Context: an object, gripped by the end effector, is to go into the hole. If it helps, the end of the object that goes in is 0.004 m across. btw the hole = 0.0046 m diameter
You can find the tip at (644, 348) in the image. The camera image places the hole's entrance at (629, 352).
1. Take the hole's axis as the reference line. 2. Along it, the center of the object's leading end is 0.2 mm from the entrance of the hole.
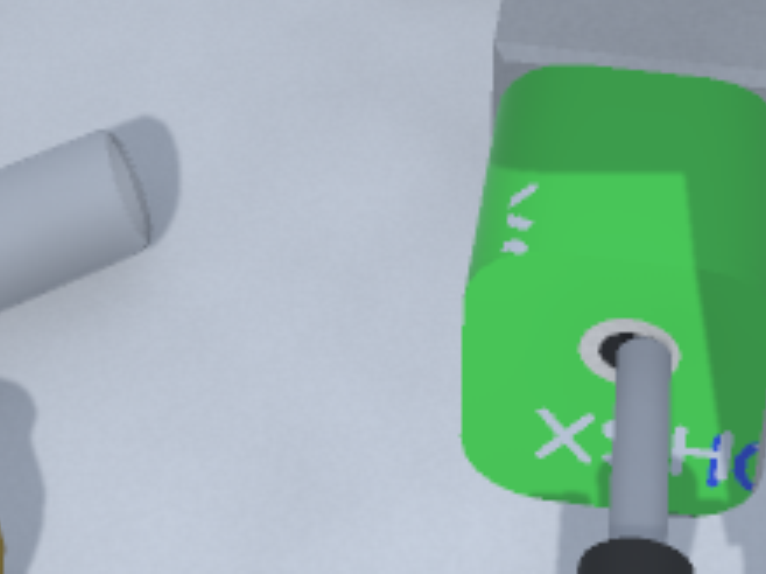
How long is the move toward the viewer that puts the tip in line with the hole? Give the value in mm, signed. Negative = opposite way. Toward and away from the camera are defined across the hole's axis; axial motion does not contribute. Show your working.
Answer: Tip at (644, 348), hole at (629, 352)
Gap along the axis ≈ 0.2 mm
Pushed straight in, it lands at (644, 346)
Its miss has a component of 7.4 px toward the viewer
Scale that way ≈ 8.65 px/mm
Offset = 7.4 / 8.65 = 0.9 mm
=> -0.9

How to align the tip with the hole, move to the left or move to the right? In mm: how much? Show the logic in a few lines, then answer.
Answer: Tip at (644, 348), hole at (629, 352)
Gap along the axis ≈ 0.2 mm
Pushed straight in, it lands at (644, 346)
Its miss has a component of 14.6 px to the right
Scale that way ≈ 13.44 px/mm
Offset = 14.6 / 13.44 = 1.1 mm
=> Left, 1.1 mm
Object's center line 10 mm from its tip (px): (640, 466)
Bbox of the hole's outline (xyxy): [598, 332, 660, 372]
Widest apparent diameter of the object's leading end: 37 px
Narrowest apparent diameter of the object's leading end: 24 px
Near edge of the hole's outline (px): (631, 332)
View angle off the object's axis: 52°
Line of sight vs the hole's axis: 52°
